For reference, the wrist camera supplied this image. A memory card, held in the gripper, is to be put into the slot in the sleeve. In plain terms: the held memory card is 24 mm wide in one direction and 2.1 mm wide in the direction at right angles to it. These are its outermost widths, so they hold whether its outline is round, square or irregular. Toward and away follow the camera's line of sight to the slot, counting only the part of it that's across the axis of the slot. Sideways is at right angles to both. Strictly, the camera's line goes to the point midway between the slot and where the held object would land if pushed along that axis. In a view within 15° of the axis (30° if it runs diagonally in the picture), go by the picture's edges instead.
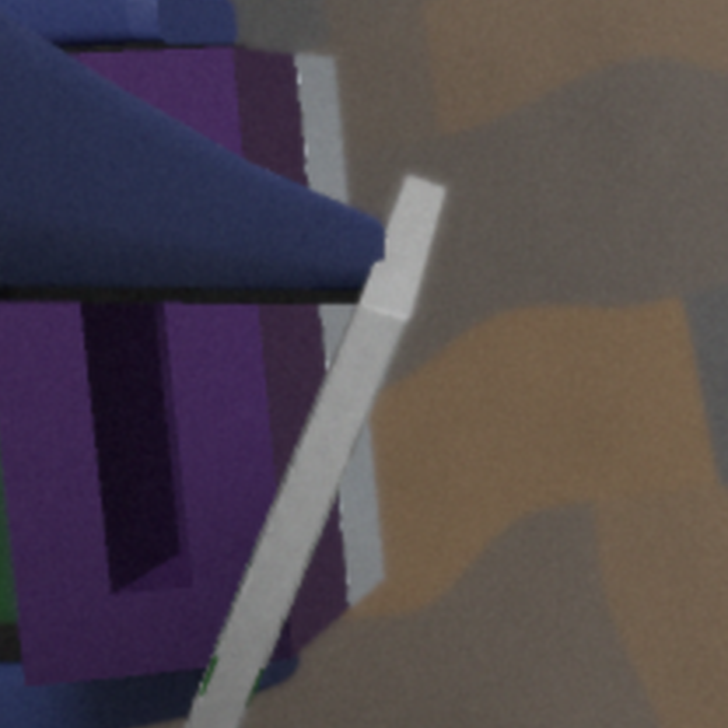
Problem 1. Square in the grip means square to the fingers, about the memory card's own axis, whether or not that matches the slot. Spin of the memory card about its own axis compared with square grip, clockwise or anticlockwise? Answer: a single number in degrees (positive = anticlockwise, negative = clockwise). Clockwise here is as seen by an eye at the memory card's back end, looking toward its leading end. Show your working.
Across its leading end, its midline runs from (328, 366) to (367, 377)
Square in the fingers, that would run from (327, 371) to (368, 372)
So it's rolled about 19° clockwise
=> -19
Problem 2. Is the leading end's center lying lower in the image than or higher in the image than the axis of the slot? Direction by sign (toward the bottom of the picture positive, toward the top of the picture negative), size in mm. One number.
+4.7
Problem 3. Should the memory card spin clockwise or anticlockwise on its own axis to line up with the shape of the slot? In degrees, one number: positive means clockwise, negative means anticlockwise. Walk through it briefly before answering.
Across its leading end, its midline runs from (328, 366) to (367, 377)
Matched to the slot, that would run from (327, 374) to (368, 370)
So it's rolled about 26° clockwise
=> -26
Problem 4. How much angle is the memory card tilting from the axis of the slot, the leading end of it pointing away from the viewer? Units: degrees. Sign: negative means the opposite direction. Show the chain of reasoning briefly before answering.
Leading end at (348, 372)
30 mm back along its center line: (289, 540)
If it were straight, that would be at (186, 446)
The difference has a component of 46.8 px toward the viewer
At about 24.34 px/mm, that's 46.8 / 24.34 = 1.9 mm
Its back end leans asin(1.9 / 30) = 4° that way, so its leading end points away from the viewer
=> +4
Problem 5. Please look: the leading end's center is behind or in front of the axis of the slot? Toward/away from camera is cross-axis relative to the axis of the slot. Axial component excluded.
In front
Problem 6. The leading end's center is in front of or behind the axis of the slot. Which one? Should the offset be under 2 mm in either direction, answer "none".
In front
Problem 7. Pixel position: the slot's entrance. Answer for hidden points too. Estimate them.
(128, 366)
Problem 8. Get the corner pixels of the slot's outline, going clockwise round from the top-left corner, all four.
(62, 139), (146, 135), (193, 586), (111, 594)
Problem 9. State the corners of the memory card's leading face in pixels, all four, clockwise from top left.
(407, 174), (446, 187), (289, 566), (250, 556)
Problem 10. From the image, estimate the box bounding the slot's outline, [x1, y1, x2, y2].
[62, 135, 193, 594]
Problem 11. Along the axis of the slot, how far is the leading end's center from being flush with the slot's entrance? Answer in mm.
2.7 mm
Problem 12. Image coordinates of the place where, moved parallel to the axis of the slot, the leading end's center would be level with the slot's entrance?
(359, 366)
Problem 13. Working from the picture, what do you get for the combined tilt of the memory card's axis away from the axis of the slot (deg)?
11
